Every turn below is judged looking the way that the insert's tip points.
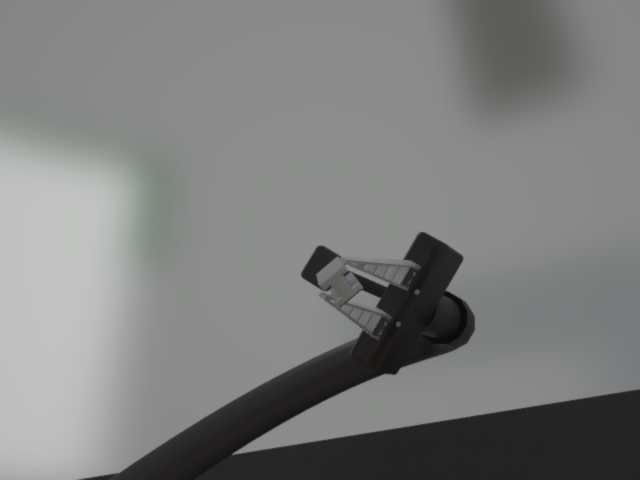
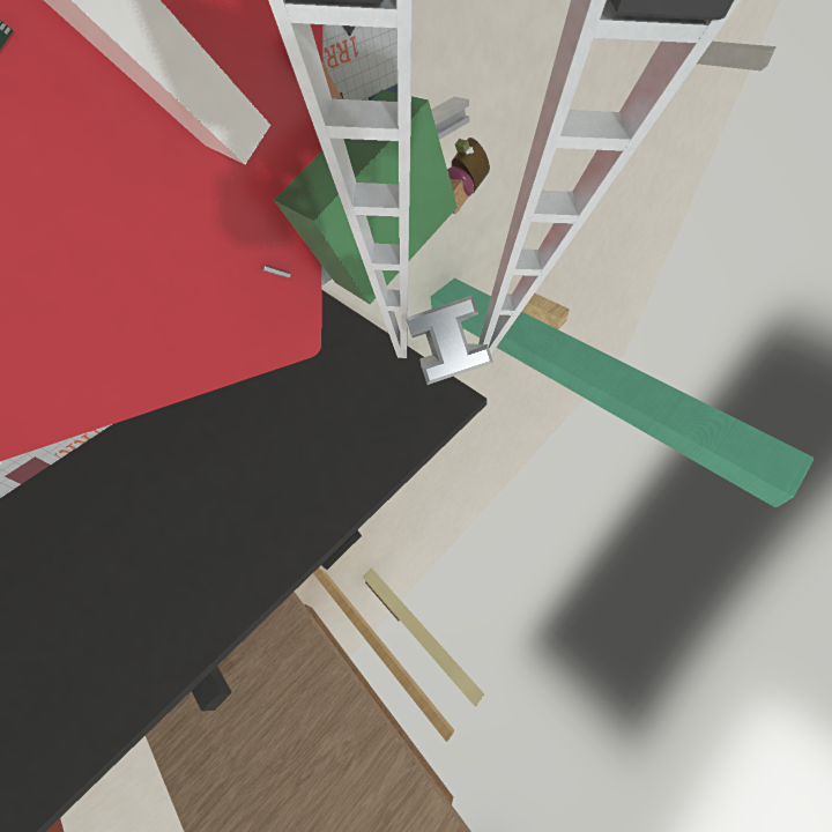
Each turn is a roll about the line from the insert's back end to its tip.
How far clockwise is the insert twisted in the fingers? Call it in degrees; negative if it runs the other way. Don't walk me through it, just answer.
-20
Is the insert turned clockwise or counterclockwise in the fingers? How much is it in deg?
20° counterclockwise
